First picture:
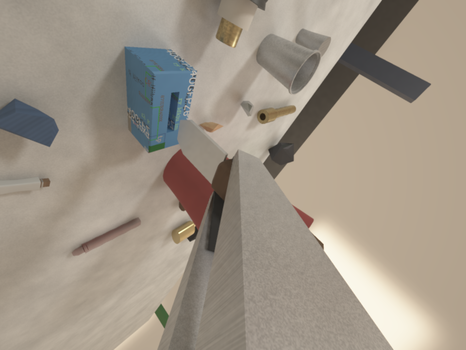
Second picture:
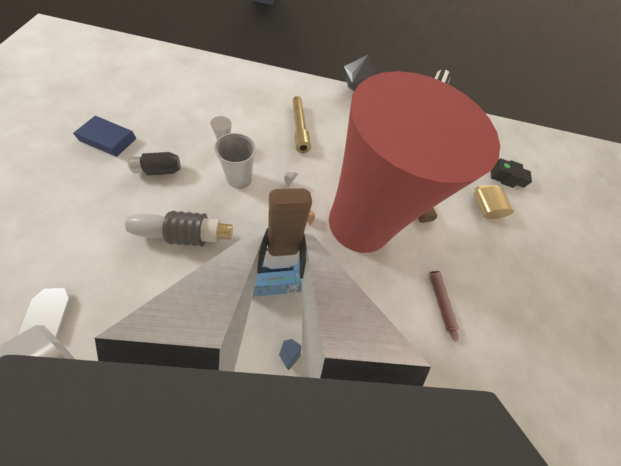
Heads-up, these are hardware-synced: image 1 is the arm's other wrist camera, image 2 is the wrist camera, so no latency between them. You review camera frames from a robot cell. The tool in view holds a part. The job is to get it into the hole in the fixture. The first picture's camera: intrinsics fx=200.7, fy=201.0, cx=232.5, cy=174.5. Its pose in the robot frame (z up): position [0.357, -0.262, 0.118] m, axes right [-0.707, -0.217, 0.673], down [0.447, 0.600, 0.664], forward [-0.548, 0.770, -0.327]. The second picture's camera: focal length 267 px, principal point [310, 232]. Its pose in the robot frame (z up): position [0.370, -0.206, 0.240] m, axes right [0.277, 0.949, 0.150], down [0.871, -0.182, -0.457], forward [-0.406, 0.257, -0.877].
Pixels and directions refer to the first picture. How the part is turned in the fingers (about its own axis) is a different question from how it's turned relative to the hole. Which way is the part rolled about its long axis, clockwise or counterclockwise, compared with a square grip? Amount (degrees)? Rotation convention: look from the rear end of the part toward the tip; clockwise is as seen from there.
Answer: counterclockwise, 12°
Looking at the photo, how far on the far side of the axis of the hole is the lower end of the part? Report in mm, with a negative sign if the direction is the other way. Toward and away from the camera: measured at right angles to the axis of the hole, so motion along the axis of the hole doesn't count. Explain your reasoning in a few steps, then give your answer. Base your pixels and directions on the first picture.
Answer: The first picture: tip at [179, 129], hole at [172, 113]
The second picture: tip at [280, 267], hole at [277, 268]
Let g be the gap along the axis, d the offset away from the first picture's camera, and s the offset downward in the first picture
s ≈ 4.2 mm
In the first picture it looks 8.7 mm out along the axis: 0.74 g + 0.67 d - 0.01 s = 8.7
In the second picture it looks 2.5 mm across the axis (right is positive): 0.59 d + 0.81 s = 2.5
Solving: g = 13.2 mm, d = -1.5 mm
=> -1.5
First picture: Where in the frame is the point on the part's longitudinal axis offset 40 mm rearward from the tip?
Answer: [223, 175]
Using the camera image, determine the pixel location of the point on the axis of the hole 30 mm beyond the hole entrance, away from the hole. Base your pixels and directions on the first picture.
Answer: [203, 143]
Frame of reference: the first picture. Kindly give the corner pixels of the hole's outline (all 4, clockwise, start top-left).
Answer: [171, 92], [179, 91], [173, 131], [166, 132]
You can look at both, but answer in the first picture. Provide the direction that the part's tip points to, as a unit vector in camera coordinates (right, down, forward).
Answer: [-0.67, -0.66, 0.33]
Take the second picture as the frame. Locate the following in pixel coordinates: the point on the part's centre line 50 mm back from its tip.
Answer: [284, 239]
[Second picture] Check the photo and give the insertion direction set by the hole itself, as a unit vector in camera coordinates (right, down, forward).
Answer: [-0.15, 0.46, 0.88]
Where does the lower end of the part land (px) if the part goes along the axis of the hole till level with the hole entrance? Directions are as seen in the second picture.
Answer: [279, 273]
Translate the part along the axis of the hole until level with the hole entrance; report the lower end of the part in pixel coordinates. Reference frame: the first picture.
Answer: [166, 117]
